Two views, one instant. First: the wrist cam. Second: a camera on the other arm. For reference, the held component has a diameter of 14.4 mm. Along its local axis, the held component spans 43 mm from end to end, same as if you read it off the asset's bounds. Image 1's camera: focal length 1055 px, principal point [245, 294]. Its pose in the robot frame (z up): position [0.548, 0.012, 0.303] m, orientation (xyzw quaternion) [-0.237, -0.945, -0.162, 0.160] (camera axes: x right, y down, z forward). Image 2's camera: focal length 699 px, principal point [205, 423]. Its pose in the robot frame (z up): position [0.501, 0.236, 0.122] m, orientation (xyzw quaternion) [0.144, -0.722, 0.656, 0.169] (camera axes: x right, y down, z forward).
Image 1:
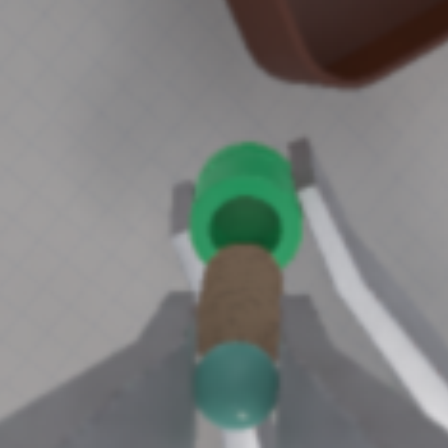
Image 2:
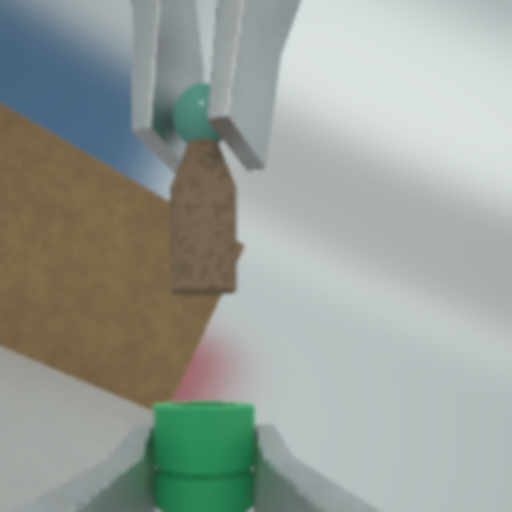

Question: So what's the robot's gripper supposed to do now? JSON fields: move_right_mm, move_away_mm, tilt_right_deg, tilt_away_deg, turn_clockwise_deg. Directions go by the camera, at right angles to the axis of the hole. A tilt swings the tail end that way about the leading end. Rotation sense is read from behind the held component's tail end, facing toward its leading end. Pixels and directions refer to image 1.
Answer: {"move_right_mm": 0.0, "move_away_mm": 0.0, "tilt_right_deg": 0, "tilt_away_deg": 0, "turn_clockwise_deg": 0}
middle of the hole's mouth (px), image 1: [245, 230]
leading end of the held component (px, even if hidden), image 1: [242, 280]
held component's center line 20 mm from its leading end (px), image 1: [239, 332]
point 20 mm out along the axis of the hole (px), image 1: [243, 271]
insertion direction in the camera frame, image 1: [0.02, -0.42, 0.91]
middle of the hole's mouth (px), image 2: [204, 404]
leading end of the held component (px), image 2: [203, 292]
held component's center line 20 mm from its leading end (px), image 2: [203, 198]
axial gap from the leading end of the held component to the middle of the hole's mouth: 24.3 mm
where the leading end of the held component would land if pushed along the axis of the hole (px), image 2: [204, 404]
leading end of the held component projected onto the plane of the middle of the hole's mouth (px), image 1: [245, 230]
